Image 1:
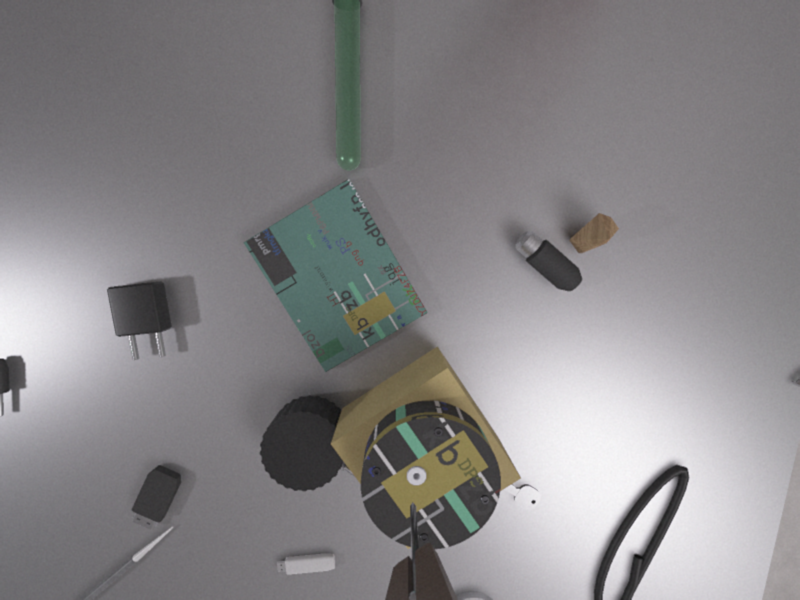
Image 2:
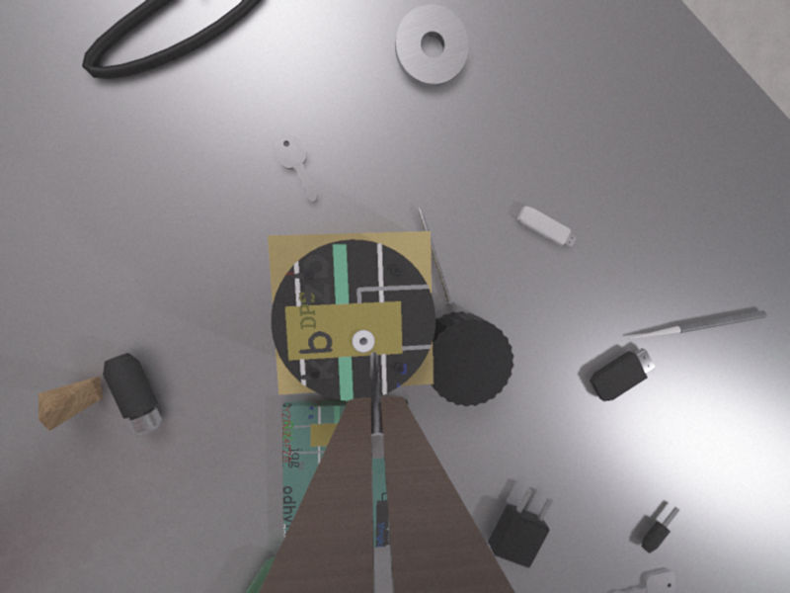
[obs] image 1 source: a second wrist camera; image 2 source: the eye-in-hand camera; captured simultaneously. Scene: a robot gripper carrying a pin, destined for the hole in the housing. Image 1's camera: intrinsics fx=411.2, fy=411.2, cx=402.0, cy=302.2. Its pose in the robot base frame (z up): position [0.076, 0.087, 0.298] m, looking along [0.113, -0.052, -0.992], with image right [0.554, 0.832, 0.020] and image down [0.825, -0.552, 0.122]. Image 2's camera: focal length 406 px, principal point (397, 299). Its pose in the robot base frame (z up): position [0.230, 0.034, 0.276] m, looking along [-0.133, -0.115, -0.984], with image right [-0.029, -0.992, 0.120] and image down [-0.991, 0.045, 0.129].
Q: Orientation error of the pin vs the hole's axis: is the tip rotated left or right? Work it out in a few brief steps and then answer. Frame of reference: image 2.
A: Tip at (373, 351)
50 mm back along its center line: (376, 410)
If it were straight, that would be at (384, 393)
The difference has a component of 7.8 px left
At about 3.22 px/mm, that's 7.8 / 3.22 = 2.4 mm
Its back end leans asin(2.4 / 50) = 3° that way, so its tip points right
So: Right
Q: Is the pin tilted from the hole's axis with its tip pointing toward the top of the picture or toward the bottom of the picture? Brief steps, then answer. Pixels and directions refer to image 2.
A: Tip at (373, 351)
50 mm back along its center line: (376, 410)
If it were straight, that would be at (384, 393)
The difference has a component of 17.6 px toward the bottom of the picture
At about 3.09 px/mm, that's 17.6 / 3.09 = 5.7 mm
Its back end leans asin(5.7 / 50) = 7° that way, so its tip points toward the top of the picture
So: Up
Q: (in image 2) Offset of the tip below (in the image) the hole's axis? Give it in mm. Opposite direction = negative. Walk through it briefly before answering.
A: Tip at (373, 351), hole at (363, 341)
Gap along the axis ≈ 20.3 mm
Pushed straight in, it lands at (371, 340)
Its miss has a component of 0.6 px toward the top of the picture
Scale that way ≈ 2.04 px/mm
Offset = 0.6 / 2.04 = 0.3 mm
So: -0.3
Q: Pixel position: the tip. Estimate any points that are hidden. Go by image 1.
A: (412, 502)
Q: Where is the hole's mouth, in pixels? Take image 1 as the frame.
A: (416, 476)
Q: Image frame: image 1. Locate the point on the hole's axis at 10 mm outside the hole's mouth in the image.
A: (417, 486)
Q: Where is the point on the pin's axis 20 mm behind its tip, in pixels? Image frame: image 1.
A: (413, 524)
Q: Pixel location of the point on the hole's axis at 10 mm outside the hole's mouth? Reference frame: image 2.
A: (364, 346)
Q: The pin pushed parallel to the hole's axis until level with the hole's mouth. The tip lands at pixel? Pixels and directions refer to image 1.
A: (411, 480)
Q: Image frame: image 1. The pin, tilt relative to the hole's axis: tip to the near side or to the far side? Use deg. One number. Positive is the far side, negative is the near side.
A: 7
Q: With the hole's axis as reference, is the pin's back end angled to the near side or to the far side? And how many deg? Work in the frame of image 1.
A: 7° to the near side
